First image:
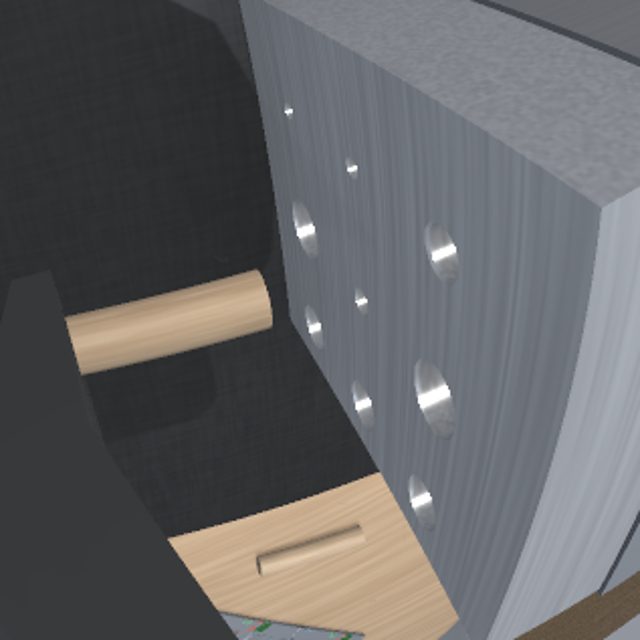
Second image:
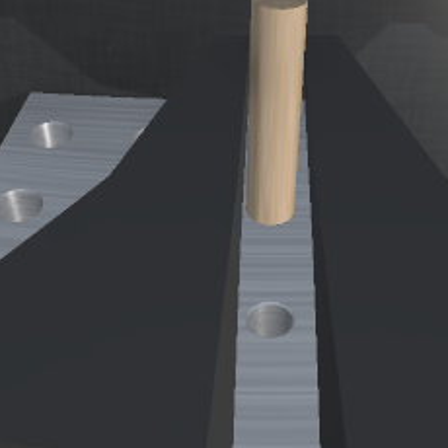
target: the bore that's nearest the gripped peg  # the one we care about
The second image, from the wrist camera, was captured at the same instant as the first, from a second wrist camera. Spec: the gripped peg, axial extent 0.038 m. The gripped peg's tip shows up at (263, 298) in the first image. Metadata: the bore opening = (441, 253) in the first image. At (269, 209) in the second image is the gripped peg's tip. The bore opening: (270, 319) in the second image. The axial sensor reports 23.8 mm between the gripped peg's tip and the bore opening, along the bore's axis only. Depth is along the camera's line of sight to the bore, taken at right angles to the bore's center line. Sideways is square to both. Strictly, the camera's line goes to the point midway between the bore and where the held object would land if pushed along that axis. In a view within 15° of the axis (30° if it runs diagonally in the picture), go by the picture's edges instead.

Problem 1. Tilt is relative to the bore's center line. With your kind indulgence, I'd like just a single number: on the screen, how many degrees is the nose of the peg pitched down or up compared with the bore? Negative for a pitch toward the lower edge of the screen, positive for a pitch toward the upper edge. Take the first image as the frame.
-3°

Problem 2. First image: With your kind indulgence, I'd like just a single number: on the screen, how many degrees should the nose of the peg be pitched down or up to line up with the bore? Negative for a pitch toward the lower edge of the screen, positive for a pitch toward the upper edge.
+3°

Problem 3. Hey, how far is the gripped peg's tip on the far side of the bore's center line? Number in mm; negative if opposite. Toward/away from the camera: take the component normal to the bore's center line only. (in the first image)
3.3

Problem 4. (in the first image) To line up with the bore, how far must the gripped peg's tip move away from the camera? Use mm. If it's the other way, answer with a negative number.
-3.3

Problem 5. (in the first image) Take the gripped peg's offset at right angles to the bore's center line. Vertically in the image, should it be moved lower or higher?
Lower

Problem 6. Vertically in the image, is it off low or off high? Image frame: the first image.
High

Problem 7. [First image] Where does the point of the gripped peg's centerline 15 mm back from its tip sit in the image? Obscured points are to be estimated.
(148, 329)

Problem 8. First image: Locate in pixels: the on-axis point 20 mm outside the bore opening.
(302, 308)

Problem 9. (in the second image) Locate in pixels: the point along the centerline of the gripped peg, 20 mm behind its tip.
(274, 107)

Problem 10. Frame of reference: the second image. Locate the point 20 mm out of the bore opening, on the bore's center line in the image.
(269, 243)

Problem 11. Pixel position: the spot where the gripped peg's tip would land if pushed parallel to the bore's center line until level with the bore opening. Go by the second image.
(270, 301)

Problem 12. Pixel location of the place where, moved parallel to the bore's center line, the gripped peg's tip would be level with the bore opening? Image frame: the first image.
(425, 237)

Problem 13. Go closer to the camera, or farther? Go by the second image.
Closer.

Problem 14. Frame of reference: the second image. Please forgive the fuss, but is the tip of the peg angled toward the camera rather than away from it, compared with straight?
Yes
